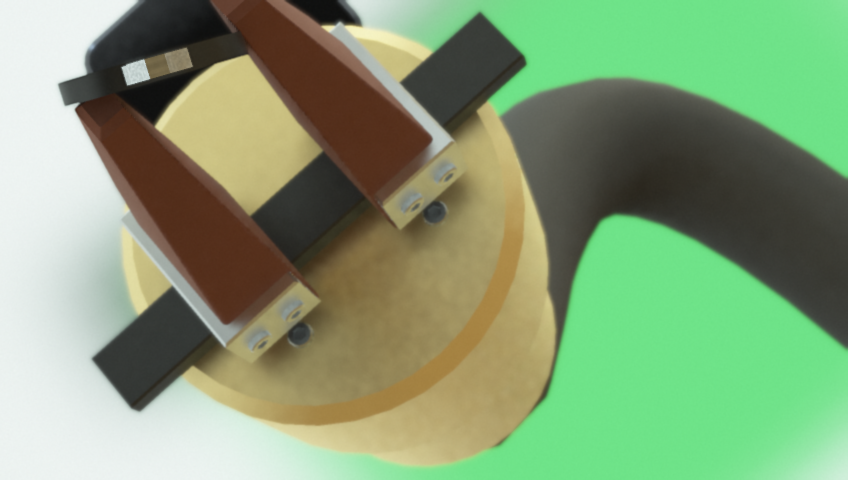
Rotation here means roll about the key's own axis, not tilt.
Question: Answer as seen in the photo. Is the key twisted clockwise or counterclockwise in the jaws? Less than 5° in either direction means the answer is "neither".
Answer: Clockwise

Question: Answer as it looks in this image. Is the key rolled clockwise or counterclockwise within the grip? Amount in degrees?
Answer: Clockwise, 25.3°

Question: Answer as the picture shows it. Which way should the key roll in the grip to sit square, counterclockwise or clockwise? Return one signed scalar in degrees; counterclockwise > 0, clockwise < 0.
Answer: +25.3

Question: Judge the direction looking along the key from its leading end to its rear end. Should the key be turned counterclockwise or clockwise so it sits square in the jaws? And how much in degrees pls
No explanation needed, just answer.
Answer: Counterclockwise, 25.3°
